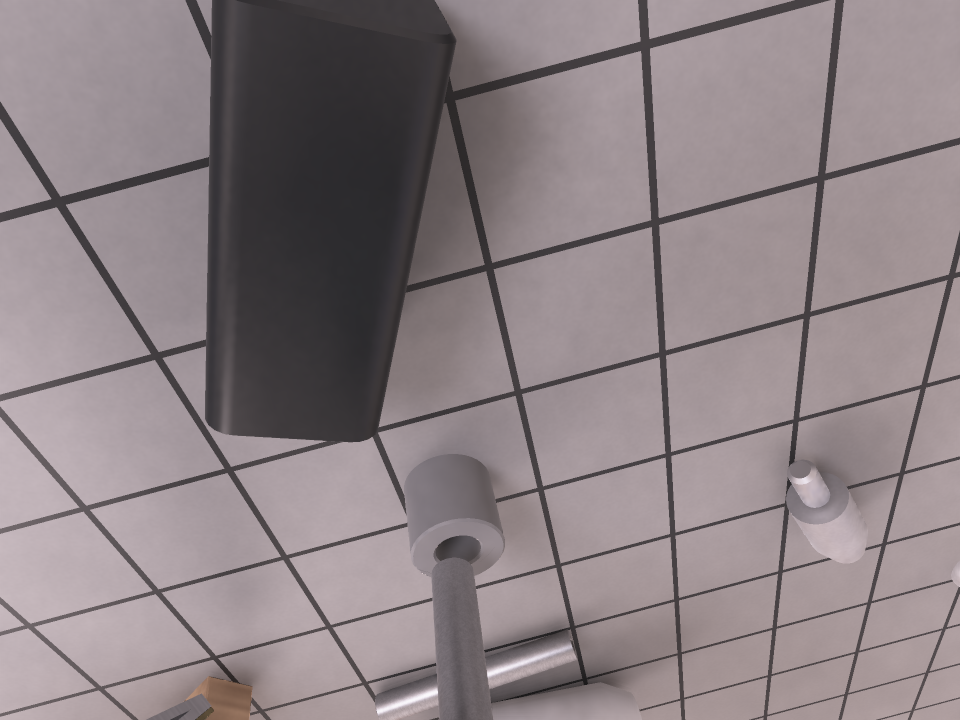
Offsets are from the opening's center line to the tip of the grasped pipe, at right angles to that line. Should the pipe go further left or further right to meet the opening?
right
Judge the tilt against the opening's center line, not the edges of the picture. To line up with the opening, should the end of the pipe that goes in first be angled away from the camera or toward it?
toward
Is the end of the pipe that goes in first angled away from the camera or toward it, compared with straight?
away
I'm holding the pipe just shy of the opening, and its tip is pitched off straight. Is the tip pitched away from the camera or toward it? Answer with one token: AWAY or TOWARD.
AWAY
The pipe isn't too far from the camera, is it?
No, it isn't.
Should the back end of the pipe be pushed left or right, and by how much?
Right, 2°
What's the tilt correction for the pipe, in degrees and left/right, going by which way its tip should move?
2° left
